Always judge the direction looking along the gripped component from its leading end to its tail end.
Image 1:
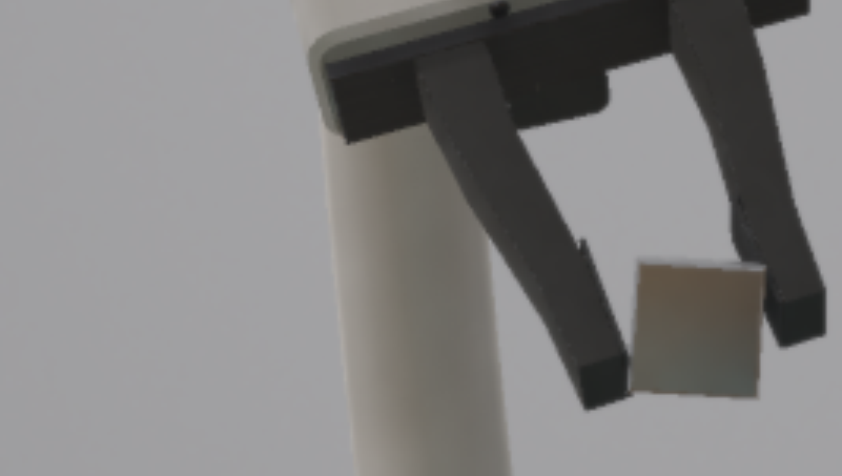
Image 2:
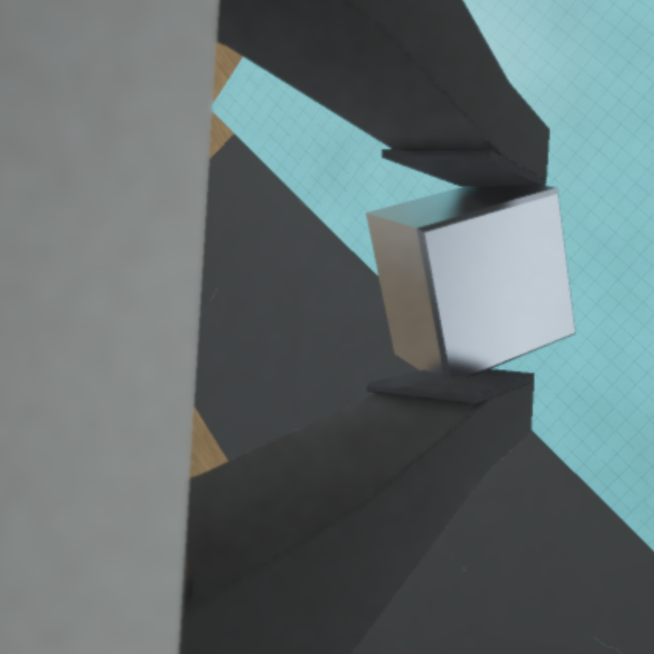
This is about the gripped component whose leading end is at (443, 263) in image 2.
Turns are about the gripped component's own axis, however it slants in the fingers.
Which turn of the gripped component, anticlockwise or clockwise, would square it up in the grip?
Anticlockwise
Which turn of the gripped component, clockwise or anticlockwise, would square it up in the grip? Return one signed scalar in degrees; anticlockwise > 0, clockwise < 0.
20
